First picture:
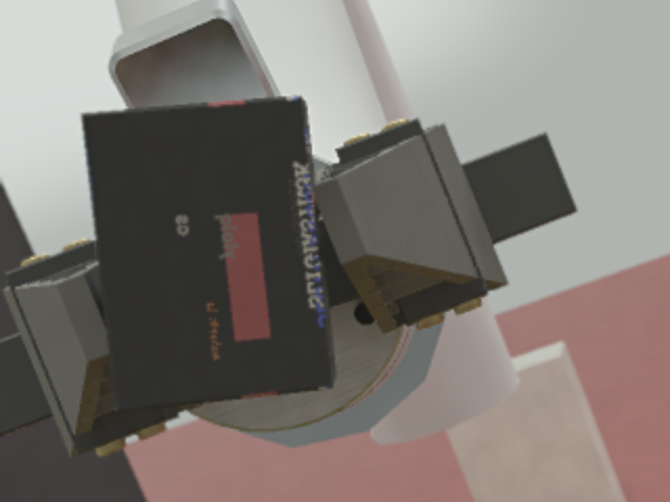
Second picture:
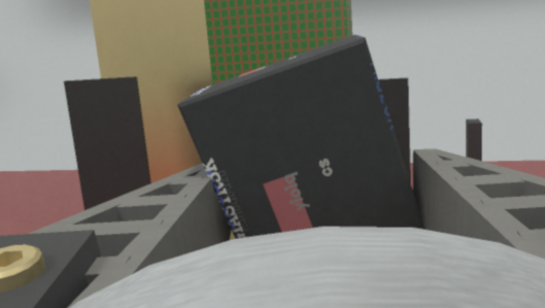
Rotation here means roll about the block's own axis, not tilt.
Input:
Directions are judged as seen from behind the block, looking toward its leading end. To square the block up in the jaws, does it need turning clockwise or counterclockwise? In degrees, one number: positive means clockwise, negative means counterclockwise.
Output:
16
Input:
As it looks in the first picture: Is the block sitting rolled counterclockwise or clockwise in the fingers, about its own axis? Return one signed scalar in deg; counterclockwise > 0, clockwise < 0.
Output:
-16
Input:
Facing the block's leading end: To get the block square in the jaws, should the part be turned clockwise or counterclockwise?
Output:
counterclockwise
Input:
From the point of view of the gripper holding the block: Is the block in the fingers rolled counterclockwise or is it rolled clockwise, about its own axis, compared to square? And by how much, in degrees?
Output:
counterclockwise, 16 degrees
